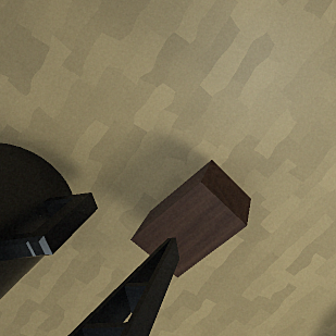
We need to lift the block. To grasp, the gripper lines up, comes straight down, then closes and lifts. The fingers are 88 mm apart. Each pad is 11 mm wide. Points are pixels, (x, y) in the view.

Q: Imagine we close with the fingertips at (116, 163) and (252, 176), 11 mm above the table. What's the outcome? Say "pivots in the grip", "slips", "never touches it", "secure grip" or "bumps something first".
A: slips
